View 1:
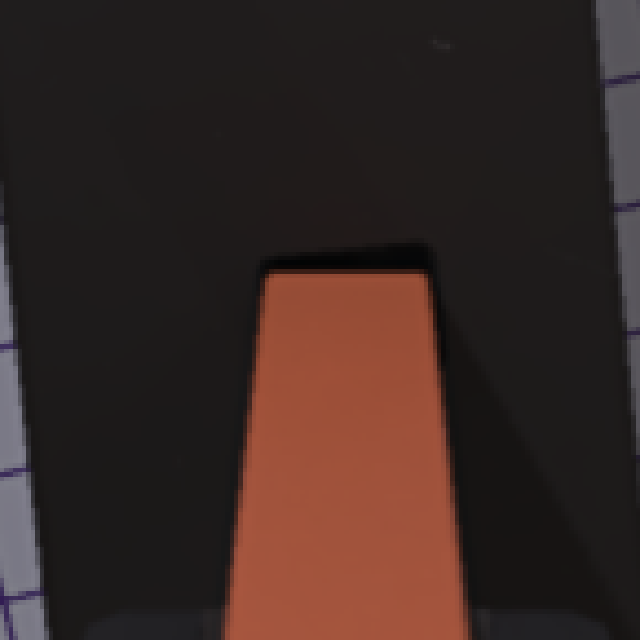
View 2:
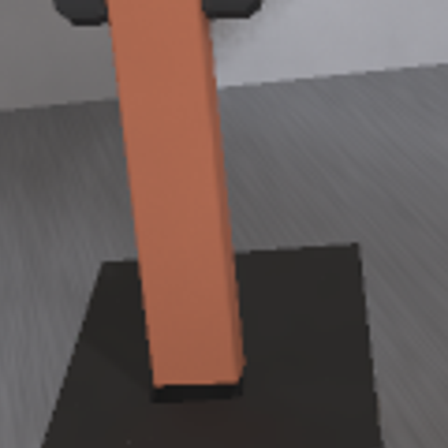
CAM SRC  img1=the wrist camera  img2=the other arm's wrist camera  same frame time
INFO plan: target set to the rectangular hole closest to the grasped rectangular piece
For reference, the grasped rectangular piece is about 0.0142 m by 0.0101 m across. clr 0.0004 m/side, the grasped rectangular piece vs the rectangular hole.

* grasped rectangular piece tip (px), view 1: (346, 331)
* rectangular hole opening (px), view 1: (351, 314)
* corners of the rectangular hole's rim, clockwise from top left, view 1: (260, 262), (430, 245), (442, 365), (273, 382)
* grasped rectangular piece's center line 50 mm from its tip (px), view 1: (346, 588)
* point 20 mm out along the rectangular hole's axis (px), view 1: (353, 399)
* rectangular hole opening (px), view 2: (198, 389)
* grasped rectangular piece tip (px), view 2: (199, 373)
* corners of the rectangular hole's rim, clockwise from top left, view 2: (155, 381), (243, 375), (241, 396), (151, 403)
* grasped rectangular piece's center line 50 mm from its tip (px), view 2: (166, 72)
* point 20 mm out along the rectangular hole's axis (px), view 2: (184, 274)
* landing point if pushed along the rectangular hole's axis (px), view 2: (201, 387)
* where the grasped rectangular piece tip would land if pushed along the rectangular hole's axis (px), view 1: (346, 321)

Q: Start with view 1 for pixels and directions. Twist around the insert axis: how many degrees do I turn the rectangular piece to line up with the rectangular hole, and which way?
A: 6°, counterclockwise

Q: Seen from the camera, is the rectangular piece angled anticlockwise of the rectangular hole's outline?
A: No

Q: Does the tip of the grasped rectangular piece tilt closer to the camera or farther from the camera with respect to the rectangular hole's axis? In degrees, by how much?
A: 0 degrees

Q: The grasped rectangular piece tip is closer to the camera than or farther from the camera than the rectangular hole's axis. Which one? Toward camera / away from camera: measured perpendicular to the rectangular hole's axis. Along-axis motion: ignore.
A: farther

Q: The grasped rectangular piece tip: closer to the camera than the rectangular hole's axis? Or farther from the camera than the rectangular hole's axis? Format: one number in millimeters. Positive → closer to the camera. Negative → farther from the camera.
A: -0.6

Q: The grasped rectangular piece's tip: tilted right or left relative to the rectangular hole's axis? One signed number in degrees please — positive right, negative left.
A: 0
